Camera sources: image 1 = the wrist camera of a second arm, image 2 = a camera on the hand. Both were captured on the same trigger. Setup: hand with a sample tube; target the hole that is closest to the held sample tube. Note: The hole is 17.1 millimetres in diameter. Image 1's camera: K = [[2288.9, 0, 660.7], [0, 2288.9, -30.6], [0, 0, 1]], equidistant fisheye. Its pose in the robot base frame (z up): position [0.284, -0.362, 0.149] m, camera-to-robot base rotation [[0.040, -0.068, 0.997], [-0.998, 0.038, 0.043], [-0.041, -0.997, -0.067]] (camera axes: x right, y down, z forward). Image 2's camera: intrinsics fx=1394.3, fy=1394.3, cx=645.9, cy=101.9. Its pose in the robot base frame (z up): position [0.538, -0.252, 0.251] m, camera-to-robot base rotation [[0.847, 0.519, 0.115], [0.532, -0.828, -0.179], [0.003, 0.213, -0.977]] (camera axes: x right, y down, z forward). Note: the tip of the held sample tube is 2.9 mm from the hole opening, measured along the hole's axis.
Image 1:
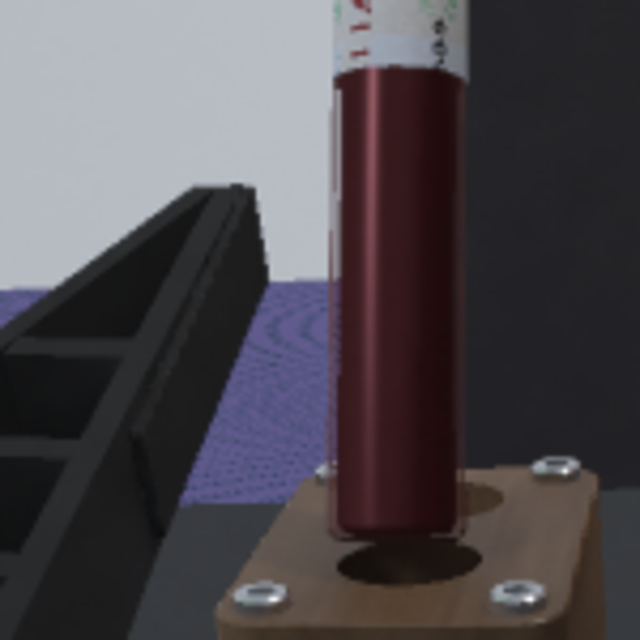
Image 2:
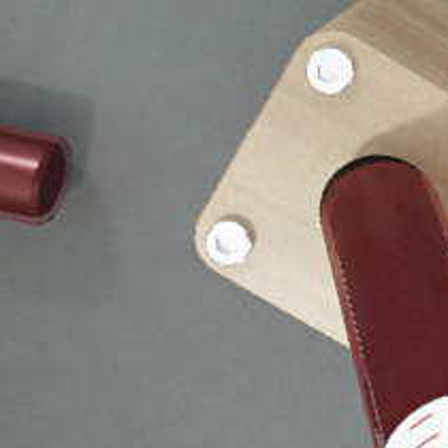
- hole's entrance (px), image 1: (409, 562)
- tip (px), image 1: (396, 539)
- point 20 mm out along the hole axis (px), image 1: (398, 398)
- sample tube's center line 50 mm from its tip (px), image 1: (398, 125)
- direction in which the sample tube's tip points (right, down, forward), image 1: [0.02, 0.95, -0.31]
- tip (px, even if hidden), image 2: (380, 211)
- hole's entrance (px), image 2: (380, 214)
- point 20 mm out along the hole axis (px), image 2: (351, 260)
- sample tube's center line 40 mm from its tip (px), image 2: (433, 376)
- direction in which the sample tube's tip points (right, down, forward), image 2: [-0.31, -0.39, 0.86]
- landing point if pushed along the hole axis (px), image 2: (383, 205)
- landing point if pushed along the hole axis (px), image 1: (398, 562)

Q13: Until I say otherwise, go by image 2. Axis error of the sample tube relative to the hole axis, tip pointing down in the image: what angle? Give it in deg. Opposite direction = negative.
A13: -12

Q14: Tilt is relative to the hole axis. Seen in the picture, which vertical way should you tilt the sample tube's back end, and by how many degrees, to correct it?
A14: Up, 12°

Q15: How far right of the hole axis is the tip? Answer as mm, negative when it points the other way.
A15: 0.5

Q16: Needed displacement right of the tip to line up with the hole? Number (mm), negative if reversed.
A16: -0.5

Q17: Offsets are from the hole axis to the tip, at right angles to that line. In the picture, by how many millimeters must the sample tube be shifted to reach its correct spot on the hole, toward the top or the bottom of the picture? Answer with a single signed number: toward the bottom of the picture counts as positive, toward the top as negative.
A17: +1.2 mm

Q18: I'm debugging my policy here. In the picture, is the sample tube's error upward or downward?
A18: Upward

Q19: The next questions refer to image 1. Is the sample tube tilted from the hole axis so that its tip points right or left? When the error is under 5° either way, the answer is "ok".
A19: ok

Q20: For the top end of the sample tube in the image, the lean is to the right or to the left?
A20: right

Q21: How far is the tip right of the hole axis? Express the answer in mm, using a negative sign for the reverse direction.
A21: -1.3

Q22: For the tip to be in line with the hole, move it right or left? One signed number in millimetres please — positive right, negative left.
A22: 1.3
